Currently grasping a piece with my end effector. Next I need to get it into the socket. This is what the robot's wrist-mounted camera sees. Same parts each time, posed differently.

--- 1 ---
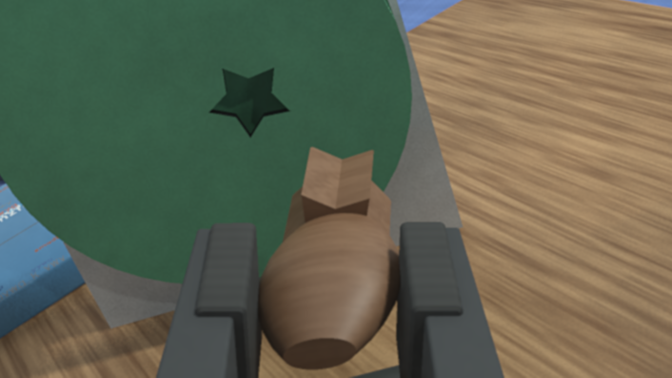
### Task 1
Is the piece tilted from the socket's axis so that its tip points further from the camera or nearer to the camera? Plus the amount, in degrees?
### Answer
nearer, 3°
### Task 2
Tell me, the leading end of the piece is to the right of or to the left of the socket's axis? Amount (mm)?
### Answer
right, 19 mm
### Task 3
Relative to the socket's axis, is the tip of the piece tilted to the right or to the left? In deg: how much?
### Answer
right, 9°
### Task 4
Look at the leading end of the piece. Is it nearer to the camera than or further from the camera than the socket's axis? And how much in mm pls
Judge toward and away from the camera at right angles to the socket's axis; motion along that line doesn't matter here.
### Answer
nearer, 5 mm
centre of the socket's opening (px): x=249, y=100
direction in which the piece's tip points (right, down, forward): [0.11, -0.50, 0.86]
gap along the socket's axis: 49 mm

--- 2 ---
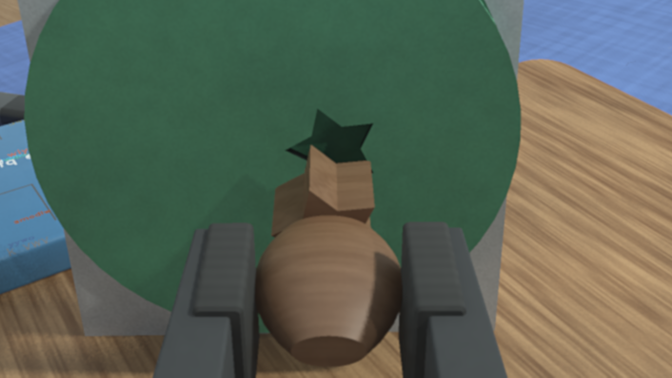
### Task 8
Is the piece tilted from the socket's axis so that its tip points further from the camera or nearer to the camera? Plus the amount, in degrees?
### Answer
0°
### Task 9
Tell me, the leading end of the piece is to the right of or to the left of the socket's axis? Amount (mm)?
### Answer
left, 1 mm
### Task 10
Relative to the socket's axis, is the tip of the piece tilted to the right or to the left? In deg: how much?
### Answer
0°
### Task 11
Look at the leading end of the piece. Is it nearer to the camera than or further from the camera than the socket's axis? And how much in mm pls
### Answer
nearer, 3 mm
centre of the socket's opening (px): x=333, y=149
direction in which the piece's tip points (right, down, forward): [0.02, -0.48, 0.88]
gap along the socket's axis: 20 mm

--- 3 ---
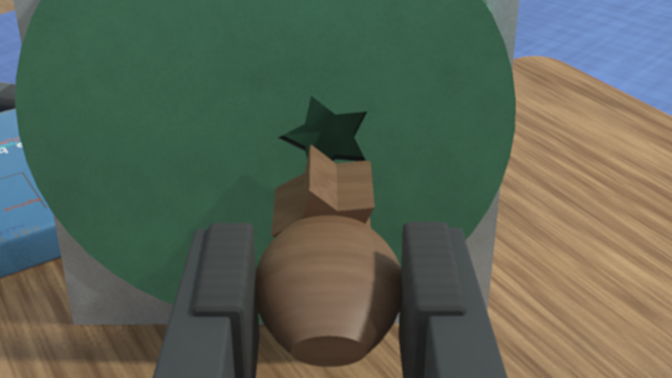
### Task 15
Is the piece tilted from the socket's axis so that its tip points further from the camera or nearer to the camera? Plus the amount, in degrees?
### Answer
0°
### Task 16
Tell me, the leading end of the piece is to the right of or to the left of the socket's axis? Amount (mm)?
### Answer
0 mm
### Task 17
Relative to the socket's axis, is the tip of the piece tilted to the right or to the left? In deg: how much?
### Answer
0°
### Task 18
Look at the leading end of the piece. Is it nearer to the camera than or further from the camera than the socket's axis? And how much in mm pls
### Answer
0 mm
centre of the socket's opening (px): x=327, y=137
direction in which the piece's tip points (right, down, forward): [0.02, -0.48, 0.88]
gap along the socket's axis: 20 mm

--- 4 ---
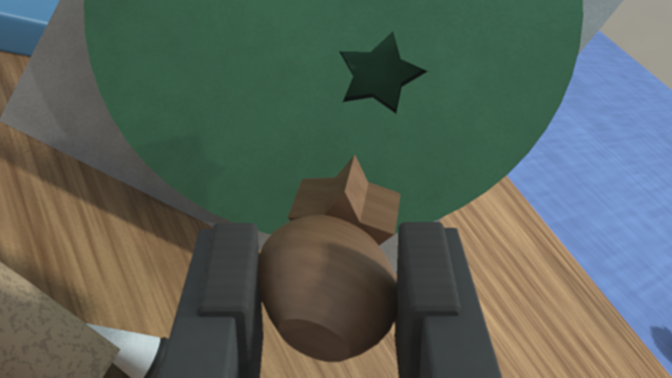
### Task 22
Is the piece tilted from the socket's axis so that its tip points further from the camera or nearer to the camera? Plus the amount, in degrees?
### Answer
further, 7°
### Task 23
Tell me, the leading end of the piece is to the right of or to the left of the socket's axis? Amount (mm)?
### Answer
left, 9 mm
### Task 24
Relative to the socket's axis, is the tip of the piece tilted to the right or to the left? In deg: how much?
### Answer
right, 8°
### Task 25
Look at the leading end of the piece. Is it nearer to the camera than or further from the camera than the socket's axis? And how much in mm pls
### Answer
further, 12 mm
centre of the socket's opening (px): x=379, y=74
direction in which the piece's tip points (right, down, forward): [0.16, -0.38, 0.91]
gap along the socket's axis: 30 mm

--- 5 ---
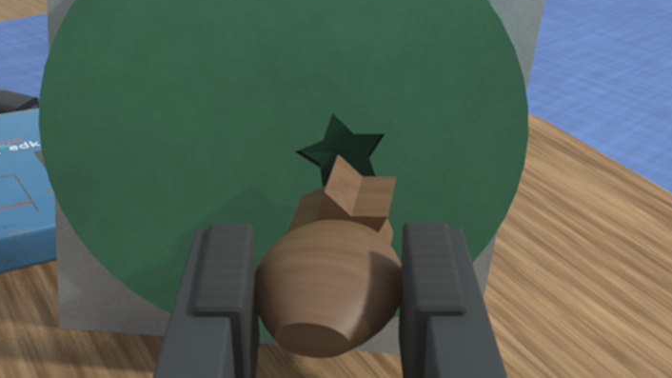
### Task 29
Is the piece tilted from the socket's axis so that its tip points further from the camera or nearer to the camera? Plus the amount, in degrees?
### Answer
further, 3°
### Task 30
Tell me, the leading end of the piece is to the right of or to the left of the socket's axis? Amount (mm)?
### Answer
right, 2 mm
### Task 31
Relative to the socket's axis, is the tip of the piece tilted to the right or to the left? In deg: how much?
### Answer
right, 10°
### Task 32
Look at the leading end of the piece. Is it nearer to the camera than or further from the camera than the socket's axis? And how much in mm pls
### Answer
nearer, 1 mm
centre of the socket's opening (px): x=342, y=155
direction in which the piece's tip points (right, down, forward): [0.18, -0.38, 0.91]
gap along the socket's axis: 22 mm

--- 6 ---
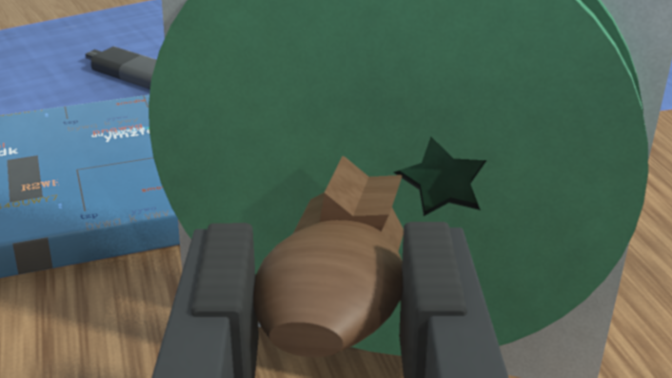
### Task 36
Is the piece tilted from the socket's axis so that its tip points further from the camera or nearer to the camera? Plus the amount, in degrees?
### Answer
further, 6°
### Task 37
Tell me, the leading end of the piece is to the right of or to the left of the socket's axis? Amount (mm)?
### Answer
left, 15 mm
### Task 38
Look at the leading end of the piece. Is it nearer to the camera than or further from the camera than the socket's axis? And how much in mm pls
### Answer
nearer, 1 mm
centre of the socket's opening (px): x=442, y=179
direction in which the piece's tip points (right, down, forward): [0.24, -0.38, 0.89]
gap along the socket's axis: 17 mm

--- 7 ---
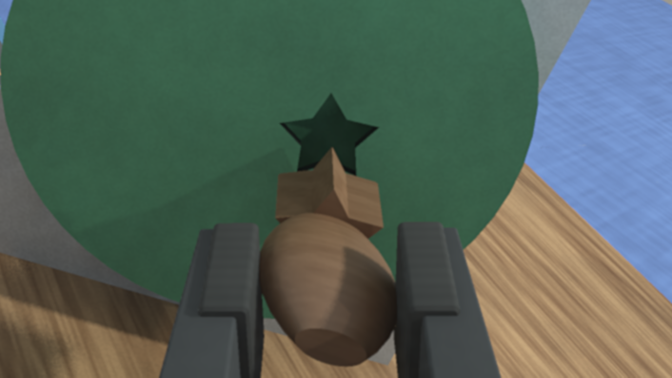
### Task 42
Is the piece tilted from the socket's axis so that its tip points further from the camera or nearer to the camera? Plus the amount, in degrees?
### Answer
further, 2°
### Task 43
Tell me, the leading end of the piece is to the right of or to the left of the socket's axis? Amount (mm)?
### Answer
left, 1 mm
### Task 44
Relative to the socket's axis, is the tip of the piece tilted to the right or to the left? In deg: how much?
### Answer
left, 1°
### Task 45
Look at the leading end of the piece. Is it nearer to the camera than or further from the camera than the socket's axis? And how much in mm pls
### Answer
further, 6 mm
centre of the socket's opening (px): x=328, y=139
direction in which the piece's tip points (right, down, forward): [0.01, -0.44, 0.90]
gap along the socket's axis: 10 mm

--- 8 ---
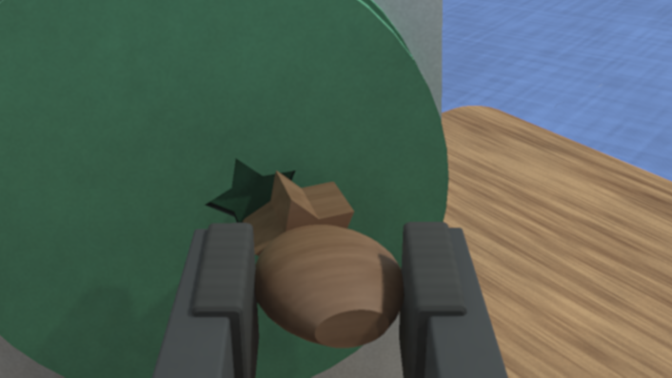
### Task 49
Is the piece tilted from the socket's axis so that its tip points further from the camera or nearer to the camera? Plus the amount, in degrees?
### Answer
further, 7°
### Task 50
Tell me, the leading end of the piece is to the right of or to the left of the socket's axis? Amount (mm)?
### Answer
right, 7 mm
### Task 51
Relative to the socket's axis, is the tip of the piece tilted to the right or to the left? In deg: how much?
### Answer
left, 8°
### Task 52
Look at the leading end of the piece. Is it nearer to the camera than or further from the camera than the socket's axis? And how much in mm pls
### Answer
nearer, 1 mm
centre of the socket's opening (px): x=256, y=200
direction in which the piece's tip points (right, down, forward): [-0.20, -0.28, 0.94]
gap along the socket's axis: 8 mm
